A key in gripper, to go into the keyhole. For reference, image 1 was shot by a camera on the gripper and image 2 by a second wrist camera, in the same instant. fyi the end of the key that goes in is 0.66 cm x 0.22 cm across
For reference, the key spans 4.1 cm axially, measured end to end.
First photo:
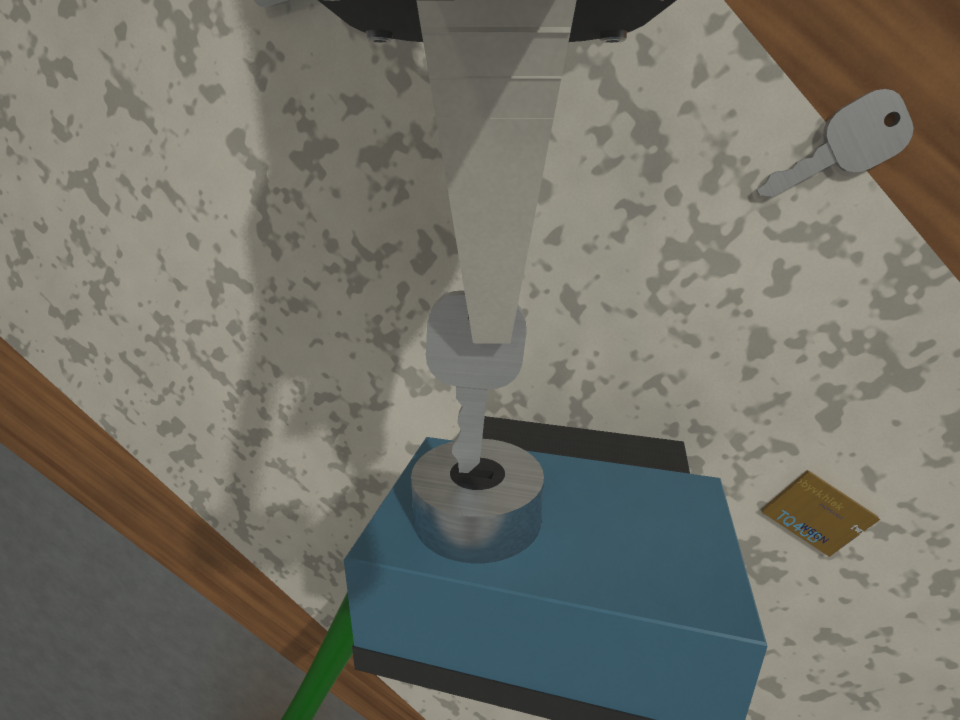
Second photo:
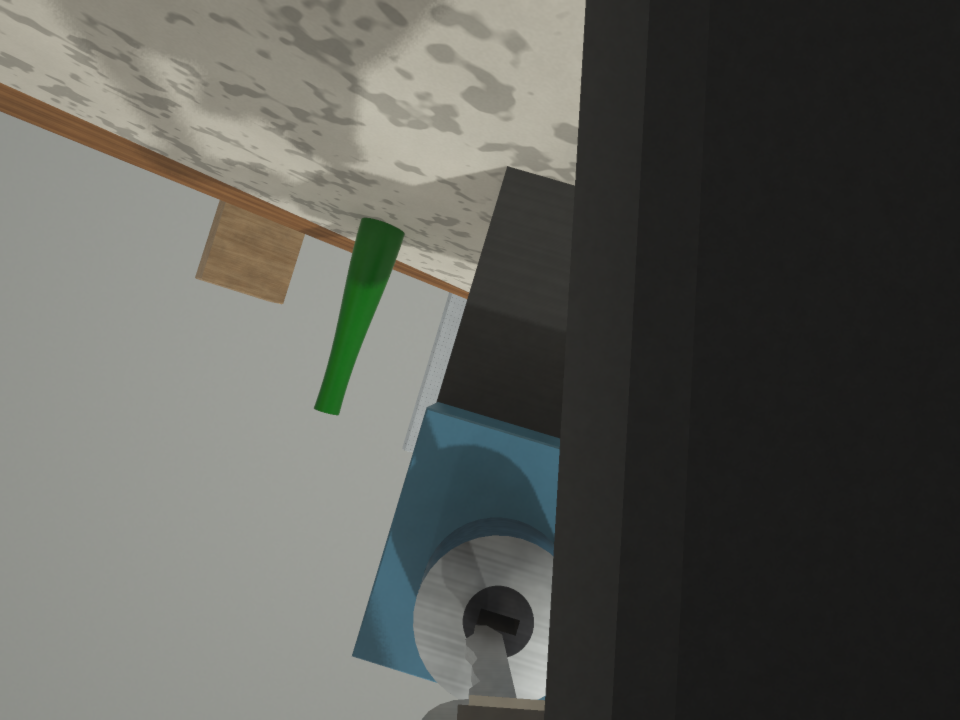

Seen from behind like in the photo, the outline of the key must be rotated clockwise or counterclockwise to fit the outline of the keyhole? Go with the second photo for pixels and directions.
clockwise

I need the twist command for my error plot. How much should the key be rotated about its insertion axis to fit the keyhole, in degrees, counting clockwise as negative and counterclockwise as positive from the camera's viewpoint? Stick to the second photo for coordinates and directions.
-13°

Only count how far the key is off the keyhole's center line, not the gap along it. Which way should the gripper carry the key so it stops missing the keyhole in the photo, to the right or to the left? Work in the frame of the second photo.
It should carry it to the right.

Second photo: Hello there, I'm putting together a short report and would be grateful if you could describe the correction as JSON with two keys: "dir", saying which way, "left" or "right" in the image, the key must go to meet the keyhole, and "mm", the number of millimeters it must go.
{"dir": "right", "mm": 3.1}

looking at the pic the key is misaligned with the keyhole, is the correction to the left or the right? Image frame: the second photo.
to the right

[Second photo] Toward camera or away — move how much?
0.9 mm toward the camera.

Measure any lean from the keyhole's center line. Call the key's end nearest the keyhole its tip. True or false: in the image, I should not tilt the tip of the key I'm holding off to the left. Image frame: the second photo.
True

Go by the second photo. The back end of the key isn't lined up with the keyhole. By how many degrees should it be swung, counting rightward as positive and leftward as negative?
-5°
